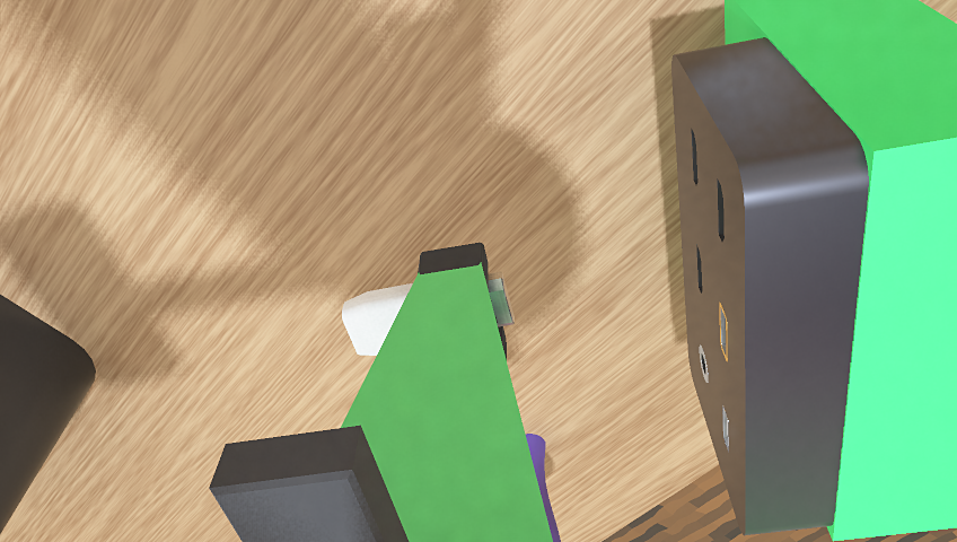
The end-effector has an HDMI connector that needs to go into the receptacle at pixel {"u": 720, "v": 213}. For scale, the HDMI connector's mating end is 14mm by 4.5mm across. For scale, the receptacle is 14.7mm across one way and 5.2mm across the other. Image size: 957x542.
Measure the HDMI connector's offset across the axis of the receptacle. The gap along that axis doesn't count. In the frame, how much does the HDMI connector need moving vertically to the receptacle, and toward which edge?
12 mm, toward the top edge
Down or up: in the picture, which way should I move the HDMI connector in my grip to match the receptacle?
up
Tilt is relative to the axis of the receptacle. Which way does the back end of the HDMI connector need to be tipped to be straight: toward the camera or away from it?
The back end needs to be tipped toward the camera.
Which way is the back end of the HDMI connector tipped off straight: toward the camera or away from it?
The back end is tipped away from the camera.
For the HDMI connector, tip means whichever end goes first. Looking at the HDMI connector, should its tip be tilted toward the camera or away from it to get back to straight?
away
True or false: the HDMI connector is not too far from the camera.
False
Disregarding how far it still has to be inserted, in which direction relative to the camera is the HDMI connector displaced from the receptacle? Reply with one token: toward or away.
away
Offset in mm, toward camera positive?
-7 mm
